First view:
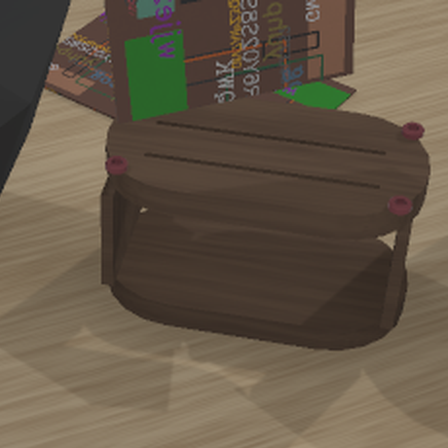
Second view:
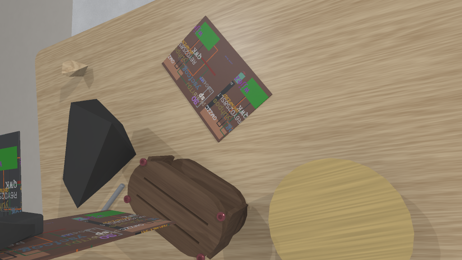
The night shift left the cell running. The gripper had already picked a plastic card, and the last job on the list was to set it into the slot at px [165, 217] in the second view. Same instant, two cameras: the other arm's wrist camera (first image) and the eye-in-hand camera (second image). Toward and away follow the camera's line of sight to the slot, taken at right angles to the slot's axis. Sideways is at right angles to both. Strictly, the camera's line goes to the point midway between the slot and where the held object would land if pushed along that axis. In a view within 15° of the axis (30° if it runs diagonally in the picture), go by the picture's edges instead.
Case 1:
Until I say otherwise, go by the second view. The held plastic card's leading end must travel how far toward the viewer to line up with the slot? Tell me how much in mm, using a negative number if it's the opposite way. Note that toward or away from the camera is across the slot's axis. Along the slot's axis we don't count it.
+3.5

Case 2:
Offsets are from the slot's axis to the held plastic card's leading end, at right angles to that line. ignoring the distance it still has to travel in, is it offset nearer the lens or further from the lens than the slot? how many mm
further from the lens, 3.5 mm

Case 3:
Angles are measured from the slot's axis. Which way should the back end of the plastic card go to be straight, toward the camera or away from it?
Toward the camera, by 2.9°.

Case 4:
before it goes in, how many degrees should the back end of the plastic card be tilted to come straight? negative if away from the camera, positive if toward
+2.9°

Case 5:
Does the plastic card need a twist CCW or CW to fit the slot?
It needs a 26.8° twist CW.

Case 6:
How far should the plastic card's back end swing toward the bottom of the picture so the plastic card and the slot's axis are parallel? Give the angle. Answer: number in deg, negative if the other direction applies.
+5.1

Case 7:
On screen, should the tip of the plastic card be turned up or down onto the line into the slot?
up

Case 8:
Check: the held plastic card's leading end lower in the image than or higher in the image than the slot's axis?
higher
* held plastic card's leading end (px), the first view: (235, 98)
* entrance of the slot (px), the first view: (260, 170)
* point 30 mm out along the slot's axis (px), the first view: (270, 55)
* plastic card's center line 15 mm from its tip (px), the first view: (233, 37)
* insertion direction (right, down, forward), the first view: [0.01, 0.66, 0.75]
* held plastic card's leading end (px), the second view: (140, 215)
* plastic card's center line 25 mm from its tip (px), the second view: (102, 223)
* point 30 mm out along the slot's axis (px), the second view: (131, 231)
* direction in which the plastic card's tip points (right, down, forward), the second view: [0.47, 0.11, 0.88]
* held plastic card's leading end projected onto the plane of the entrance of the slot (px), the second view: (158, 209)
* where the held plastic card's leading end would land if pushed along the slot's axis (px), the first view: (231, 162)

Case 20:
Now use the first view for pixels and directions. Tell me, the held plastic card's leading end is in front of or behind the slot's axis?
behind

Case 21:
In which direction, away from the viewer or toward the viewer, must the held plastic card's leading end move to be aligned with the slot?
toward
